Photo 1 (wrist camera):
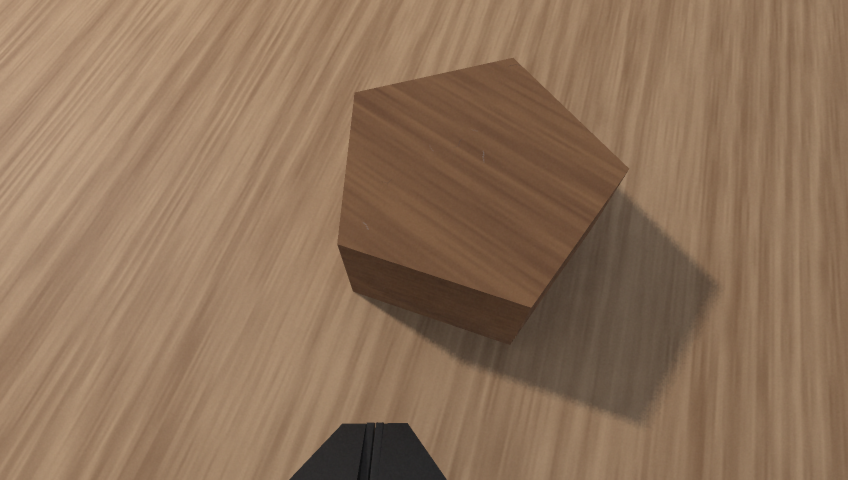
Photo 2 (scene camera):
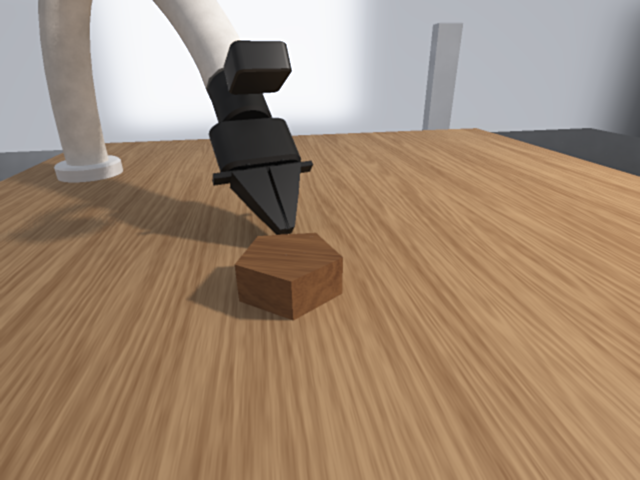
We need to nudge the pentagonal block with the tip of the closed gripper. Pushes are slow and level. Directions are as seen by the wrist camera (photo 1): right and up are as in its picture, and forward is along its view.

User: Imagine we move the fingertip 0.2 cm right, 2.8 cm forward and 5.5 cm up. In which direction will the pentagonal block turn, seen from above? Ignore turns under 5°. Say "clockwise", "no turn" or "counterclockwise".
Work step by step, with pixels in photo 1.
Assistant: The push goes from [376, 443] to [391, 204].
In photo 1, it goes mostly up.
The center of mass is at [467, 196].
The push's line passes left of the center of mass.
Pushing up, left of the center of mass, turns it clockwise.
Answer: clockwise
